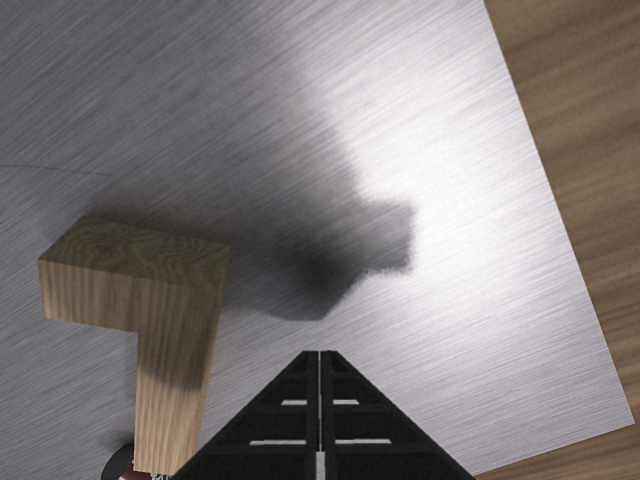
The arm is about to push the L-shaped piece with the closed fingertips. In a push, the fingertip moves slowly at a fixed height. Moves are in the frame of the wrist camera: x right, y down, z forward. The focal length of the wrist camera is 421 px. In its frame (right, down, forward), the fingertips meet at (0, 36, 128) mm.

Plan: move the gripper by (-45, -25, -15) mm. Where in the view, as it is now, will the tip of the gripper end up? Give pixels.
(150, 282)

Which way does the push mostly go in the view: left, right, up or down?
left

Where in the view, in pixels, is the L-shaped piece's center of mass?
(165, 347)

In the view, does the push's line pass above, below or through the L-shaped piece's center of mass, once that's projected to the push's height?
Above it

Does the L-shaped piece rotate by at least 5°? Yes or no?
Yes

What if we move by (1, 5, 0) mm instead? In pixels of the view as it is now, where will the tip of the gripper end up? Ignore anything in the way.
(322, 373)

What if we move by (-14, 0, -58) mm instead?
(234, 458)
